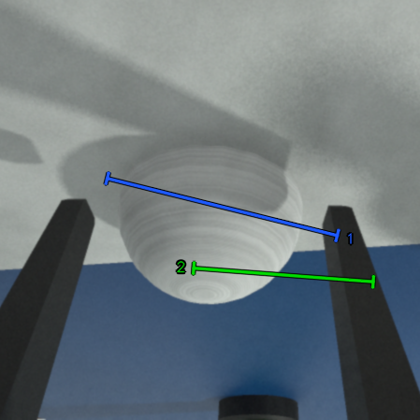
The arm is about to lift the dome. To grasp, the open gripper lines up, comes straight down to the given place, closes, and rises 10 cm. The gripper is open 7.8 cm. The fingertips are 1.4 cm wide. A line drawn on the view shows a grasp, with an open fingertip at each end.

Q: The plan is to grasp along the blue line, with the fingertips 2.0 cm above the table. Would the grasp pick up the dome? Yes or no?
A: No
